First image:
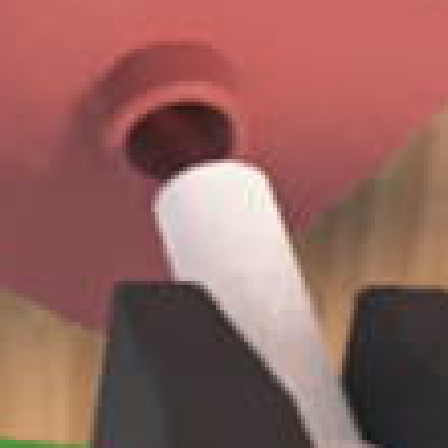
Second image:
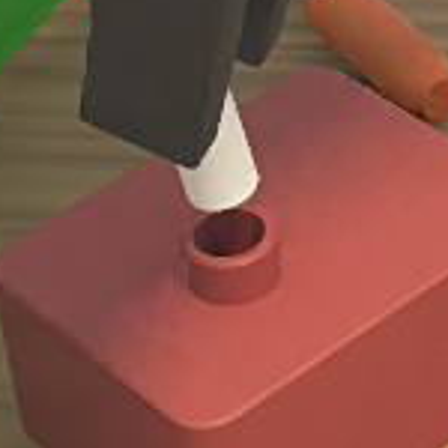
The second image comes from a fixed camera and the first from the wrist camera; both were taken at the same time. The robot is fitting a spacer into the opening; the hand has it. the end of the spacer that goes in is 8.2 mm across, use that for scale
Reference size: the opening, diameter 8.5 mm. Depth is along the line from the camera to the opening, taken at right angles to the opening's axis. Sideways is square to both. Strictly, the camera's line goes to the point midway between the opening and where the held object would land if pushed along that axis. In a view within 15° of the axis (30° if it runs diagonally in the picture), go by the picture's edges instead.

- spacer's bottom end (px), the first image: [211, 200]
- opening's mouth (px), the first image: [180, 141]
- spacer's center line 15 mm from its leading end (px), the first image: [263, 355]
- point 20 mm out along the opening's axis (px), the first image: [228, 318]
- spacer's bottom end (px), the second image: [222, 185]
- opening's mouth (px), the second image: [229, 233]
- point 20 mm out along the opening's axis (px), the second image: [207, 92]
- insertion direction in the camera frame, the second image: [0.08, 0.86, 0.50]
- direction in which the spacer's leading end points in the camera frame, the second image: [0.21, 0.83, 0.52]
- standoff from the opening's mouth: 8 mm
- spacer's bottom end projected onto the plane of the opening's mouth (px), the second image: [231, 238]
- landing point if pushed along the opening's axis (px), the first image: [193, 136]

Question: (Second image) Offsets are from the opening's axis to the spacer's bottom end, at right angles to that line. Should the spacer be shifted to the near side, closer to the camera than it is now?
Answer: No

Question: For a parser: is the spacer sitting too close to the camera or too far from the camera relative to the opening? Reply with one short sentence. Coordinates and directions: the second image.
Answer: It is too close to the camera.
